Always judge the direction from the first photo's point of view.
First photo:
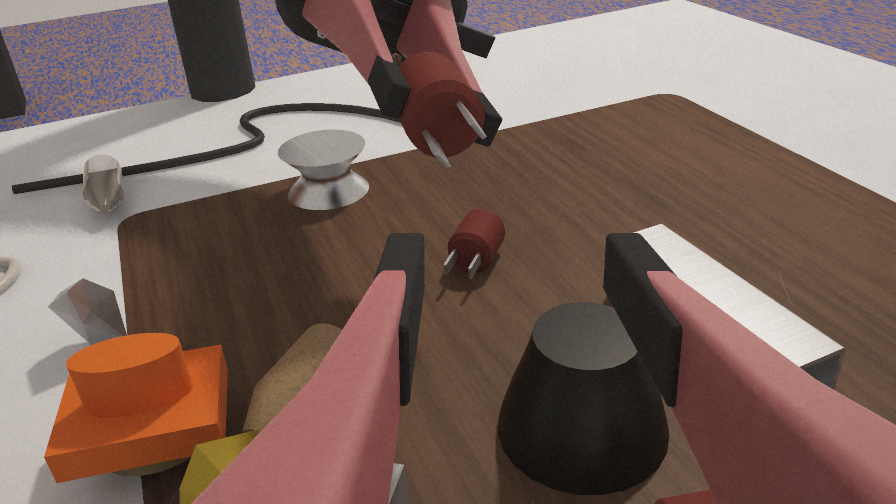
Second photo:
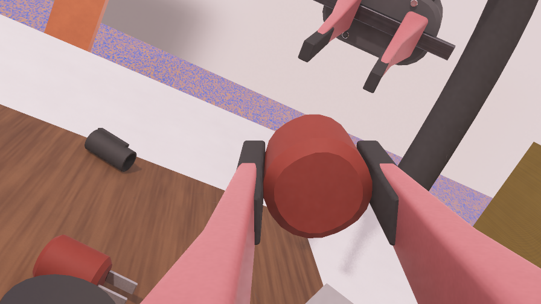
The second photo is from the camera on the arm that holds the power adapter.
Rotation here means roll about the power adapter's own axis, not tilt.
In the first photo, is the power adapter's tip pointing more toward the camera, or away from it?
Toward

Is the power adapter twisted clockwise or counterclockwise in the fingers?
Clockwise

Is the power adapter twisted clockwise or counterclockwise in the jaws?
Clockwise
